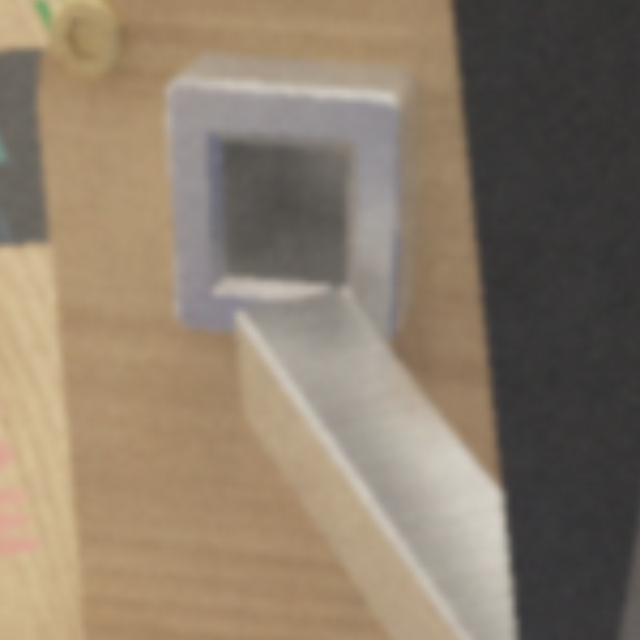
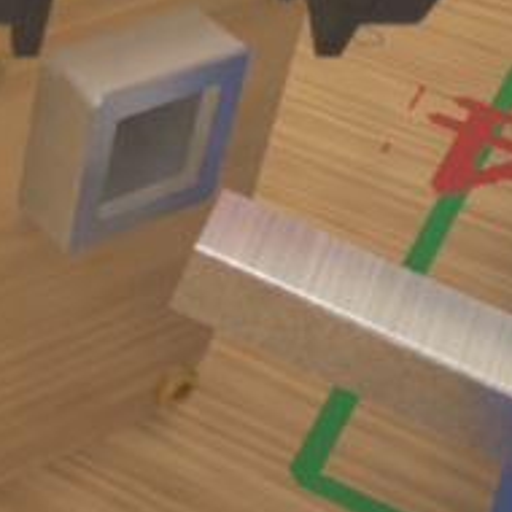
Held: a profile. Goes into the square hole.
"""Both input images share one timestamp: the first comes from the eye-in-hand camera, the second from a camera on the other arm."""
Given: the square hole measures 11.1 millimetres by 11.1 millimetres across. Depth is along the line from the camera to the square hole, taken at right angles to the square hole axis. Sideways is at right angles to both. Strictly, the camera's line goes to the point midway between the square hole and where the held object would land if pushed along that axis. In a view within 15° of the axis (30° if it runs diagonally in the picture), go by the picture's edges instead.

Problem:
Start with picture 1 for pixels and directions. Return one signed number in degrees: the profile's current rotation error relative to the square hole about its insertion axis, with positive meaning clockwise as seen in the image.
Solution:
-4
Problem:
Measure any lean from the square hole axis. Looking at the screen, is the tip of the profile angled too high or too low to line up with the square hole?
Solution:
Too high
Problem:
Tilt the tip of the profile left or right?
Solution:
Right
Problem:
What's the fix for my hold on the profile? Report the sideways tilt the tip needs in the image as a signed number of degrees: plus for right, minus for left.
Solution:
33°
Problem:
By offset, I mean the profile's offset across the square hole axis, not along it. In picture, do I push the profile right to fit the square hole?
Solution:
No
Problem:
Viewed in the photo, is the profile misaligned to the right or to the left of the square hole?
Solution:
Right
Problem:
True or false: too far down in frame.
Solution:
True
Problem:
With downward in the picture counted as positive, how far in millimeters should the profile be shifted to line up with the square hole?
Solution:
-9 mm
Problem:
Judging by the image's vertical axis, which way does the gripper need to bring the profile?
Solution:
Up
